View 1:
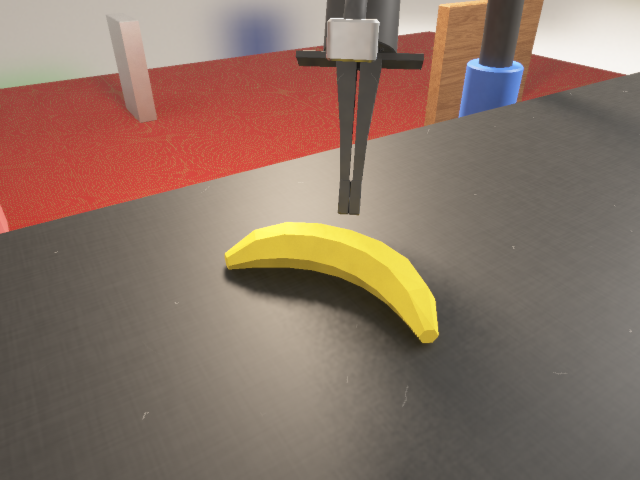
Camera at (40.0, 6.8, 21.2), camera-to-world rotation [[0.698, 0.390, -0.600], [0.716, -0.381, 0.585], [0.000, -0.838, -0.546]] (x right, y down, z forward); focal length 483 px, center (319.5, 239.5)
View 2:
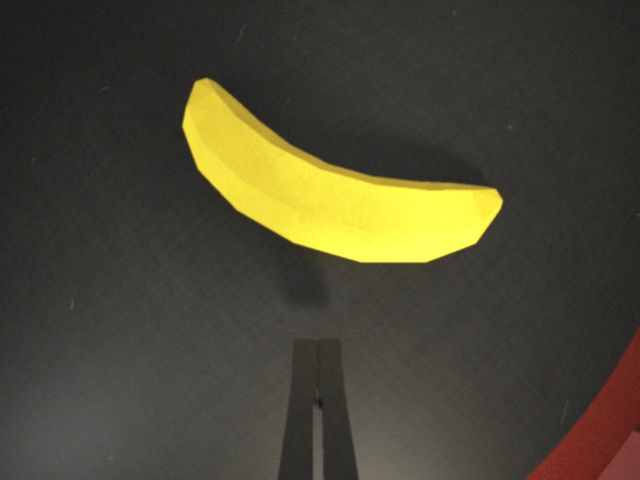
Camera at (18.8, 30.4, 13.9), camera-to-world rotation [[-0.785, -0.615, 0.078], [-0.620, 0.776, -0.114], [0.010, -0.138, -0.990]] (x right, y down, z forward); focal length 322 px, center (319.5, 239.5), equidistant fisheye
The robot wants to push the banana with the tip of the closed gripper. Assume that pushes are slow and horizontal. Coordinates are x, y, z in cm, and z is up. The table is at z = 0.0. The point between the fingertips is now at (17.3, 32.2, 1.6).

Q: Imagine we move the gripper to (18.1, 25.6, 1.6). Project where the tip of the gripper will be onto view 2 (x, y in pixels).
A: (403, 200)

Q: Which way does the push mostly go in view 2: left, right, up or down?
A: up

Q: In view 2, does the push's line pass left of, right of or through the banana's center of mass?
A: Right of it

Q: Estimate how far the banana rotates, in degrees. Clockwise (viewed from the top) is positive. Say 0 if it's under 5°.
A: -22

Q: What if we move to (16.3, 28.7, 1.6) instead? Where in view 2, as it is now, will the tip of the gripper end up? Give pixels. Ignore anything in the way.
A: (391, 288)

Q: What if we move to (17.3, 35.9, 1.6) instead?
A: (260, 411)
